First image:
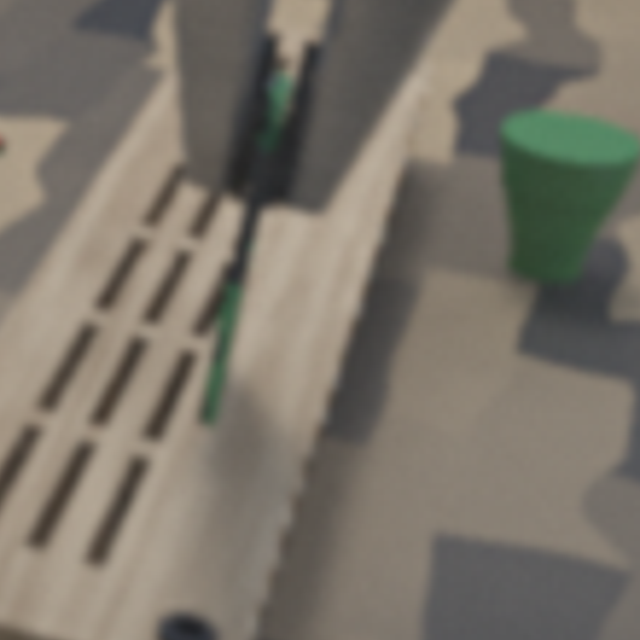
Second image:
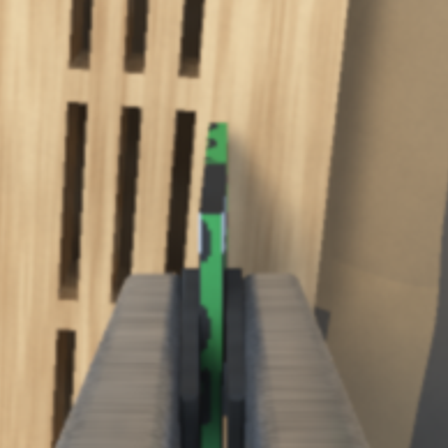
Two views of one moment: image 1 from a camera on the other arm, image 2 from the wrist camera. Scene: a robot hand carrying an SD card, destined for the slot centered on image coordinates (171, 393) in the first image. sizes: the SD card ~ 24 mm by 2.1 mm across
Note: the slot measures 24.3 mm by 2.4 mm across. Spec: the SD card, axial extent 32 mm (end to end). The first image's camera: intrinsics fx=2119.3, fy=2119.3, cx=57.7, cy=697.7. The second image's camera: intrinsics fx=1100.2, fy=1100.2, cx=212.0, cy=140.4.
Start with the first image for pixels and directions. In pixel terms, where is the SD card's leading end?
[216, 377]
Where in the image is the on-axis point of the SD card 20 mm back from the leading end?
[251, 215]
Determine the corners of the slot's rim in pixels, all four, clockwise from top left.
[182, 347], [201, 353], [160, 443], [139, 437]
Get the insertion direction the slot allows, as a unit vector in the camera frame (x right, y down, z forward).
[-0.17, 0.79, 0.59]
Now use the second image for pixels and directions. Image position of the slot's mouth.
[178, 211]
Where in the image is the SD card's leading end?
[218, 224]
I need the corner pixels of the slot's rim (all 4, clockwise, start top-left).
[175, 109], [196, 111], [181, 308], [161, 307]
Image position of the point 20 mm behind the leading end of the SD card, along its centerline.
[214, 291]
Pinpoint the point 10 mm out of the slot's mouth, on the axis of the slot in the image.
[175, 240]
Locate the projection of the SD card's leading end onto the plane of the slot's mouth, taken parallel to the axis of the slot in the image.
[218, 214]
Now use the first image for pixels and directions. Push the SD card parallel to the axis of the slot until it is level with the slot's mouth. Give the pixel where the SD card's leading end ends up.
[210, 404]
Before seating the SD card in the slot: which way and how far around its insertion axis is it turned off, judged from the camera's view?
counterclockwise 4°
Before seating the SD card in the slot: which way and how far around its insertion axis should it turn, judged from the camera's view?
clockwise 4°
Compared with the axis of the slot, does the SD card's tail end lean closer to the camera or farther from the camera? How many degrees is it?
0°
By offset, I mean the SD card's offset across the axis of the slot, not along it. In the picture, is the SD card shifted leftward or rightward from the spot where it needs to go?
It's shifted rightward.
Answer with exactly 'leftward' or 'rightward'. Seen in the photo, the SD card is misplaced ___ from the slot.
rightward
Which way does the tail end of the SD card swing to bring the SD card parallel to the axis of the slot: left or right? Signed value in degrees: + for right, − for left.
+1
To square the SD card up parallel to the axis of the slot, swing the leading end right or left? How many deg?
1° left
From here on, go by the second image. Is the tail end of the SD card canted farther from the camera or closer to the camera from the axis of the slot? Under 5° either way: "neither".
neither
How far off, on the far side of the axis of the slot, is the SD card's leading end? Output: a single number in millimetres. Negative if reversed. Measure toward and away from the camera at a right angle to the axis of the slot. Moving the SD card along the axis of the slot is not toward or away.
+0.2
